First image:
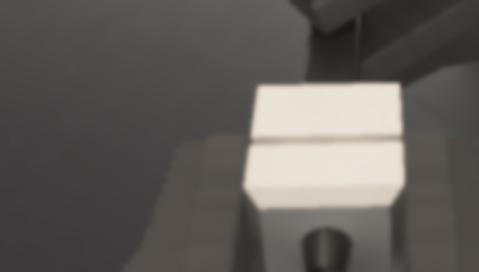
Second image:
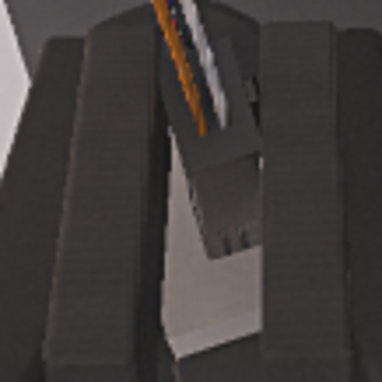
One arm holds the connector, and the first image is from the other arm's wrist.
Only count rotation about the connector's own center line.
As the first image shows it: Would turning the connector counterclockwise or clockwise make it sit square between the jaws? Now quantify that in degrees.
16° counterclockwise

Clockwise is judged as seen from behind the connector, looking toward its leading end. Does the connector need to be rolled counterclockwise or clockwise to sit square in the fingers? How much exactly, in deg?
16° clockwise

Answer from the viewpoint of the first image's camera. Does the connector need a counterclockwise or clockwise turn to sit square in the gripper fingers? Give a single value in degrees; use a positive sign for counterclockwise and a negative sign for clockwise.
16

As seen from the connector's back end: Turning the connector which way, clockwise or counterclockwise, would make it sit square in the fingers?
Clockwise
